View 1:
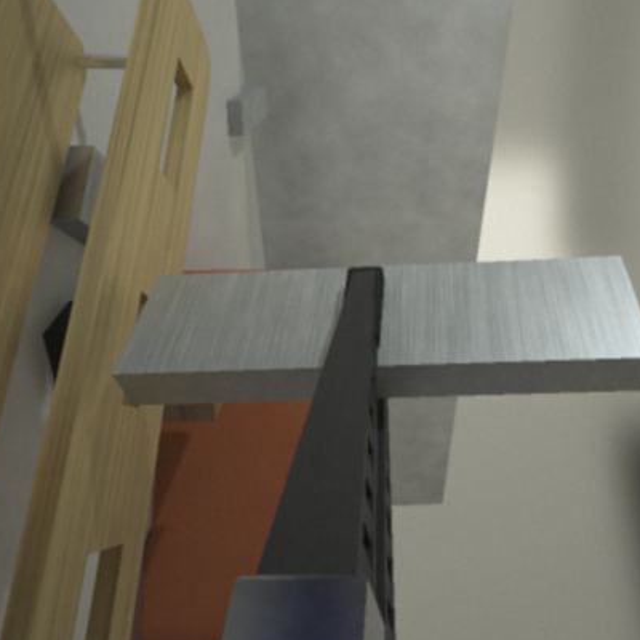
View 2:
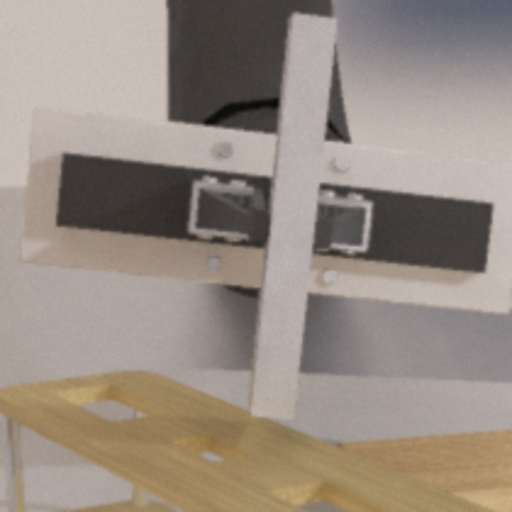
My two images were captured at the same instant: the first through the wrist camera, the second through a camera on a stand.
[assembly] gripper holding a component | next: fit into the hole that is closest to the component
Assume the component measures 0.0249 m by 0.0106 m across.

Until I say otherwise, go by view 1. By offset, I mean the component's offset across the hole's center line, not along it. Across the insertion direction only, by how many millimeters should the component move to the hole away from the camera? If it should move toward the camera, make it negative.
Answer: +17.1 mm
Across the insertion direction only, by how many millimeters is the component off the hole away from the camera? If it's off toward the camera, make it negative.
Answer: -17.1 mm
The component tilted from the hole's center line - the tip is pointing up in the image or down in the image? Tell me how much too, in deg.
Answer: 1 deg down
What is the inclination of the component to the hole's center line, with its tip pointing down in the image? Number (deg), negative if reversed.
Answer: 1
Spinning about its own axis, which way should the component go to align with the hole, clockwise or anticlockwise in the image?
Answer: It should go anticlockwise.
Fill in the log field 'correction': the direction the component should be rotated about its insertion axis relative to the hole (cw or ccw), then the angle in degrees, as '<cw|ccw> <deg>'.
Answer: ccw 26
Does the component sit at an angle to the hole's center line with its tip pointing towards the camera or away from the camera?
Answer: away
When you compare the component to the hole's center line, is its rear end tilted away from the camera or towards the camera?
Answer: towards
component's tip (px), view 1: (146, 337)
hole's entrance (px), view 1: (140, 349)
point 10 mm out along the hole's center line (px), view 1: (183, 349)
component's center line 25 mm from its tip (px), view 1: (264, 332)
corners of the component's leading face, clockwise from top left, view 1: (158, 275), (174, 306), (132, 405), (111, 374)
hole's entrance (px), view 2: (210, 447)
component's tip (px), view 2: (270, 409)
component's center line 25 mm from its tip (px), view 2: (280, 313)
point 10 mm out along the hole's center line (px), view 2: (209, 408)
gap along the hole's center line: 7.2 mm
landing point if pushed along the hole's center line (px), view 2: (271, 437)
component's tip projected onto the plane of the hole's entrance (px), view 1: (110, 337)
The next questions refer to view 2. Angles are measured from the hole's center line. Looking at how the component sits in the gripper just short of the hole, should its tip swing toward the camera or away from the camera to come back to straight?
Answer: Its tip should swing 4° away from the camera.
